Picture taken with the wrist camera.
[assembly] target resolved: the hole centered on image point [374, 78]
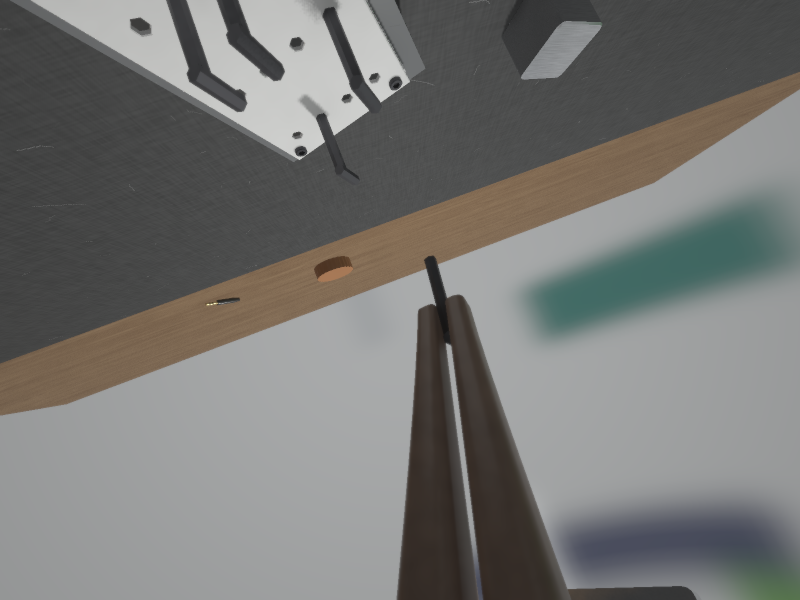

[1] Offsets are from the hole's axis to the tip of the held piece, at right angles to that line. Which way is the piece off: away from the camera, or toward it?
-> away

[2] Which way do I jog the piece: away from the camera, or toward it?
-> toward

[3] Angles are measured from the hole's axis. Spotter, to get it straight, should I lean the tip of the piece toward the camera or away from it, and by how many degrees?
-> Toward the camera, 17°

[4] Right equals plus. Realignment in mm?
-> 7.0 mm

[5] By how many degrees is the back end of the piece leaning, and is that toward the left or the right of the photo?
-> 6°, toward the left.
